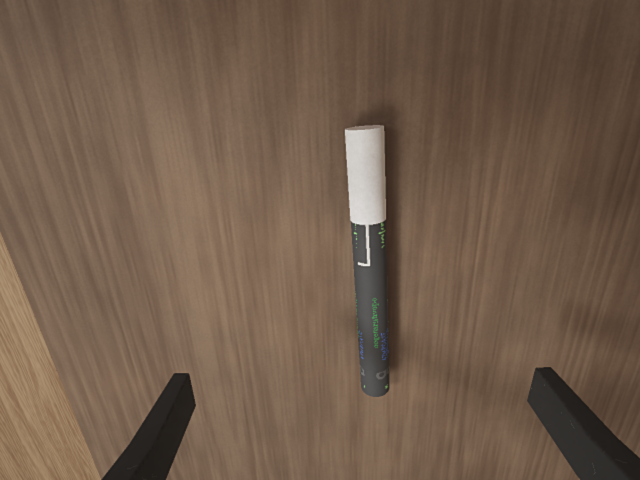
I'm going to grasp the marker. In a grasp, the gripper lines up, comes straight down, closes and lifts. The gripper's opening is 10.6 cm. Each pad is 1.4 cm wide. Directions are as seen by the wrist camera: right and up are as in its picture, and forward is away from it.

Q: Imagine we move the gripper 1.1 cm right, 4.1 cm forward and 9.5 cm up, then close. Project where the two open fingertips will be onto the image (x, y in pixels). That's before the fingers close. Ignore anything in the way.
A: [253, 129] and [501, 122]

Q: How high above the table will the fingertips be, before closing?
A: 0.3 cm

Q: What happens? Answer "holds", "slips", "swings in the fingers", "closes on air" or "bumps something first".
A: holds
